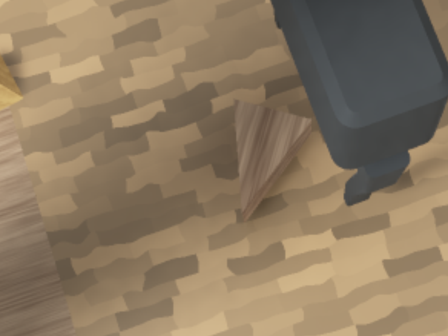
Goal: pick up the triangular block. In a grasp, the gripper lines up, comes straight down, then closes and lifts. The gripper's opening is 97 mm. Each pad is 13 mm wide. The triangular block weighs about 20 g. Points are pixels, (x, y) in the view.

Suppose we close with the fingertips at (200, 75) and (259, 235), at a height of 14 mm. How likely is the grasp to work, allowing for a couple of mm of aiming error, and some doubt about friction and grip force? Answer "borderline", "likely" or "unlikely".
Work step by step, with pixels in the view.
Way in: clear.
The fingers overlap it by 11 mm from their tips.
Width at the pads: 27 mm
Once gripped, the pads press on it about 20° from head-on.
Weight: about 20 g
Center of mass: (263, 149), 23 mm horizontally from the middle of where it's gripped
The pads can hold that.
Answer: likely
